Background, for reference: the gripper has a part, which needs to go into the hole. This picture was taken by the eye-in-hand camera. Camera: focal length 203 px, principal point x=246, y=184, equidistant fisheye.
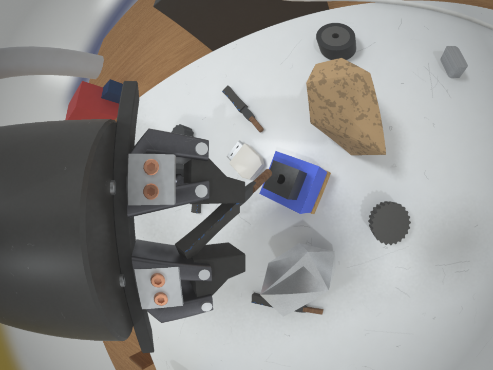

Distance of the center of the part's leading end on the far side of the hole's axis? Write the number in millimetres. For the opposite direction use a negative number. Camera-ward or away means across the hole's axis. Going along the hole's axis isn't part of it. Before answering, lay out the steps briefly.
Tip at x=268, y=172, hole at x=280, y=179
Gap along the axis ≈ 9.5 mm
Pushed straight in, it lands at x=276, y=174
Its miss has a component of 5.5 px away from the camera
Scale that way ≈ 1.49 px/mm
Offset = 5.5 / 1.49 = 3.7 mm
Final answer: 3.7
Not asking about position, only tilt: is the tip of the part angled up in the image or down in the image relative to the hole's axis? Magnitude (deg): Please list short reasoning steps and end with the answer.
Tip at x=268, y=172
50 mm back along its center line: x=206, y=230
If it were straight, that would be at x=202, y=154
The difference has a component of 77.1 px down in the image
At about 2.52 px/mm, that's 77.1 / 2.52 = 30.6 mm
Its tail end leans asin(30.6 / 50) = 38° that way, so its tip points up in the image
Final answer: 38° up
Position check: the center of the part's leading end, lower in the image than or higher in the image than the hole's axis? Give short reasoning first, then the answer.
Tip at x=268, y=172, hole at x=280, y=179
Gap along the axis ≈ 9.5 mm
Pushed straight in, it lands at x=276, y=174
Its miss has a component of 3.2 px up in the image
Scale that way ≈ 1.67 px/mm
Offset = 3.2 / 1.67 = 1.9 mm
Final answer: Higher
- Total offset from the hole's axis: 4.2 mm
